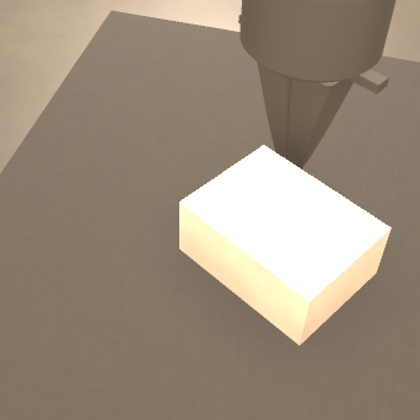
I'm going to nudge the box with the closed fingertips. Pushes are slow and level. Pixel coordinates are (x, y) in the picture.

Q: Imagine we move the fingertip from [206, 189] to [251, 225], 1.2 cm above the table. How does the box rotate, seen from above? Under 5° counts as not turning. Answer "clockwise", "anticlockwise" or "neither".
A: neither
